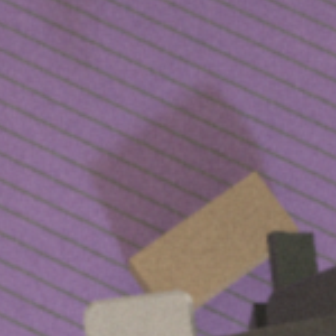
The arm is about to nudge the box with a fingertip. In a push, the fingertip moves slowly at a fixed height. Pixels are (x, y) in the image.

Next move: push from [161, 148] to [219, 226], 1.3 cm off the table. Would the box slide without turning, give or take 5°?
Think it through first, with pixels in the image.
In the image, it goes mostly down.
The center of mass is at [212, 250].
The push's line passes right of the center of mass.
Pushing down, right of the center of mass, turns it clockwise.
Answer: No.
